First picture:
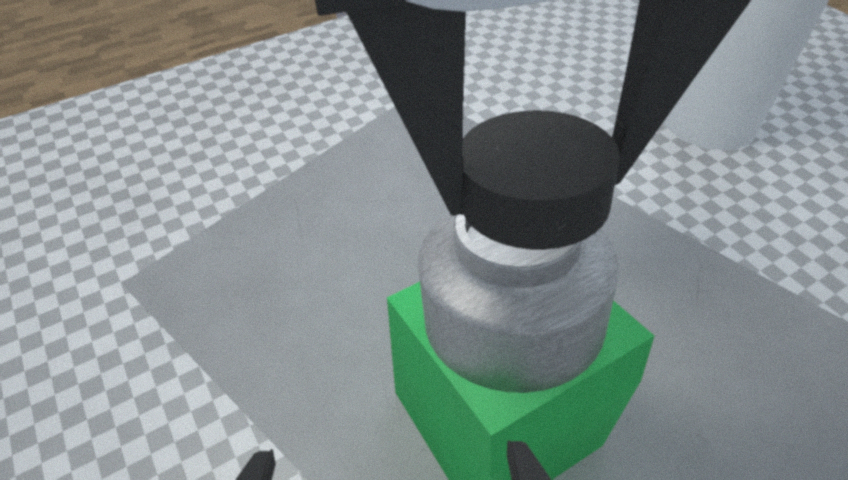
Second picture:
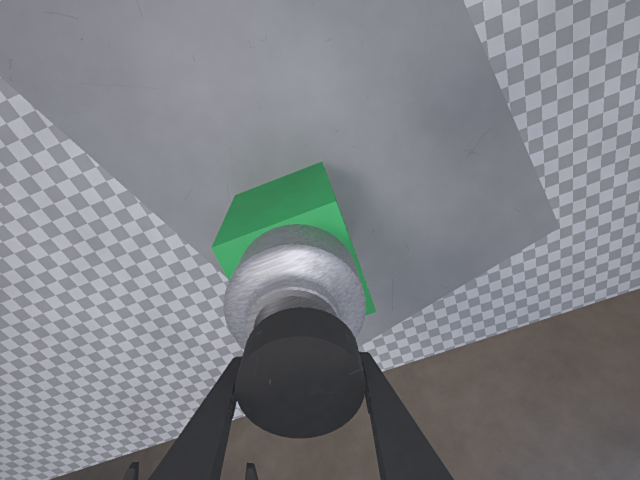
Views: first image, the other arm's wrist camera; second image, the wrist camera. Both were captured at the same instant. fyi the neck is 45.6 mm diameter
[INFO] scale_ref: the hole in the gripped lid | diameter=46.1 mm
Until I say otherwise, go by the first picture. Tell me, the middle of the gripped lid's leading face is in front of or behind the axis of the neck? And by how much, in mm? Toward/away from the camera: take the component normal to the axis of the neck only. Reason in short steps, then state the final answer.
The first picture: leading end at (533, 199), neck at (517, 222)
The second picture: leading end at (301, 356), neck at (293, 331)
Let g be the gap along the axis, d the offset away from the first picture's camera, and s the offset to the right in the first picture
s ≈ 5.2 mm
In the first picture it looks 7.8 mm out along the axis: 0.76 g + 0.65 d - 0.01 s = 7.8
In the second picture it looks 10.3 mm out along the axis: 0.58 g - 0.79 d + 0.19 s = 10.3
Solving: g = 12.5 mm, d = -2.6 mm
Final answer: 2.6 mm in front
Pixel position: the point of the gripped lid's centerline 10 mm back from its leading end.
(535, 175)
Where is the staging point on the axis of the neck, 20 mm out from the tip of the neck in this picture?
(519, 176)
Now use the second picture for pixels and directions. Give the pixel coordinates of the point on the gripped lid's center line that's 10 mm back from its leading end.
(301, 372)
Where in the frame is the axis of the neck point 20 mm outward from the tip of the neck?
(291, 360)
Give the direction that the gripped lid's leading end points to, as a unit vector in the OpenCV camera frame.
[-0.03, -0.34, 0.94]
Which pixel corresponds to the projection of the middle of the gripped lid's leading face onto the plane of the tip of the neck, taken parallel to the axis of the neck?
(302, 338)
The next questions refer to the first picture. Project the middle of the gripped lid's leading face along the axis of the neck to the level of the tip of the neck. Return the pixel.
(532, 227)
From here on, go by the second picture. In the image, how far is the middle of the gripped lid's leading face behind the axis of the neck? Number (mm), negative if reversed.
+3.8
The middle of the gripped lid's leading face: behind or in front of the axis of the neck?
behind
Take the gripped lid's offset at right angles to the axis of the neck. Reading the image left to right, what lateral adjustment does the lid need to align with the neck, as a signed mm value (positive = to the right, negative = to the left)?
-4.4 mm
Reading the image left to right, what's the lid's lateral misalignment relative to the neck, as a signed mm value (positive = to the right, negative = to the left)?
+4.4 mm
